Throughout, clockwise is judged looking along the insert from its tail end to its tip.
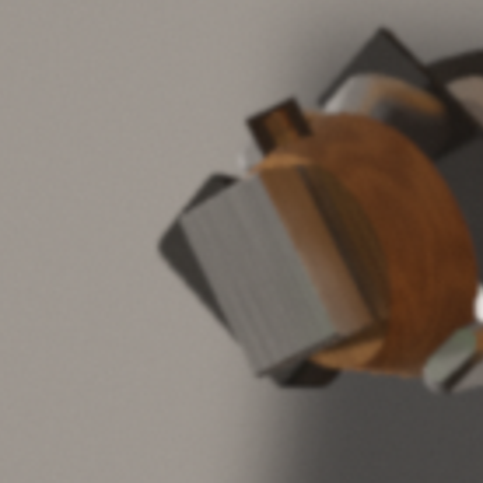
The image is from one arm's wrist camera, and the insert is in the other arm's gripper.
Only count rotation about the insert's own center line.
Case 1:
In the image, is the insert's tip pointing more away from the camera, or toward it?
toward
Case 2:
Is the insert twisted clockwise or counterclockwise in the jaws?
counterclockwise
